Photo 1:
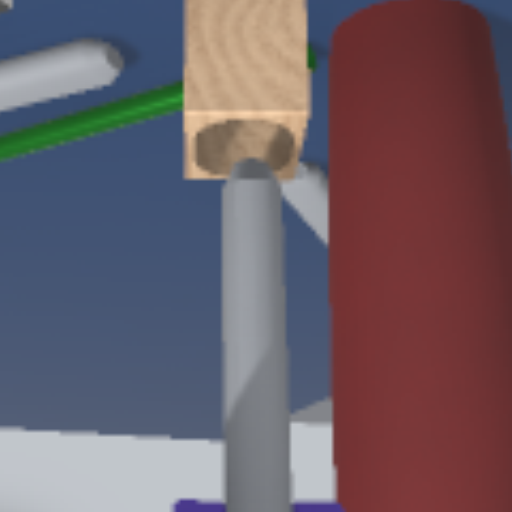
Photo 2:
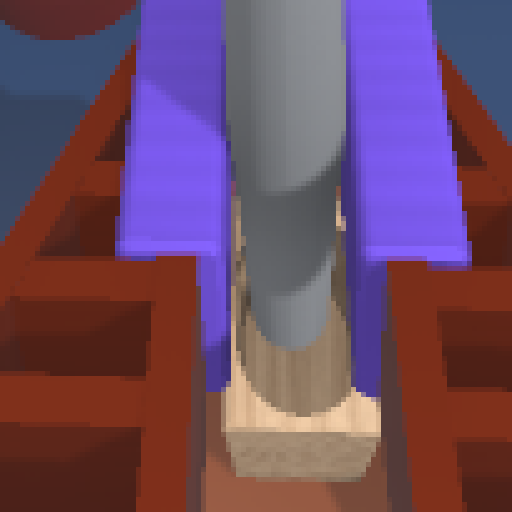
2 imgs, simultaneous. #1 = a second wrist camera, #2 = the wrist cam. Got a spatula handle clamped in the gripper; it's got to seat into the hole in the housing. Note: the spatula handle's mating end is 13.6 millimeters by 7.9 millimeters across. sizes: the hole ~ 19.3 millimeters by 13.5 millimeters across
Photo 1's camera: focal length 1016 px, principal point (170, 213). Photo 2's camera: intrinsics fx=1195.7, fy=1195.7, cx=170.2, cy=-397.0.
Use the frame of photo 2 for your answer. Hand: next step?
It's lined up and straight, so push it straight in.
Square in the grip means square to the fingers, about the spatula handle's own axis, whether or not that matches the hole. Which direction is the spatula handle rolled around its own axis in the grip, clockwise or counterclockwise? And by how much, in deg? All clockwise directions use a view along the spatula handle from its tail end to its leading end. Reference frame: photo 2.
0°
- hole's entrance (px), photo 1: (243, 150)
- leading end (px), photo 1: (250, 170)
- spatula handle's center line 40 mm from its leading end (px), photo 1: (256, 468)
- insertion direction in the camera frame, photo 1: [0.02, -0.93, 0.36]
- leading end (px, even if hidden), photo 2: (289, 282)
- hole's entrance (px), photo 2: (299, 307)
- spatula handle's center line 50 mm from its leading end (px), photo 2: (286, 126)
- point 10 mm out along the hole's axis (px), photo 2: (300, 286)
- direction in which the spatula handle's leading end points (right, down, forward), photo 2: [0.08, 0.66, 0.75]
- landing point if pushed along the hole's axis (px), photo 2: (289, 287)
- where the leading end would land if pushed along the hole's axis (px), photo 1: (249, 155)
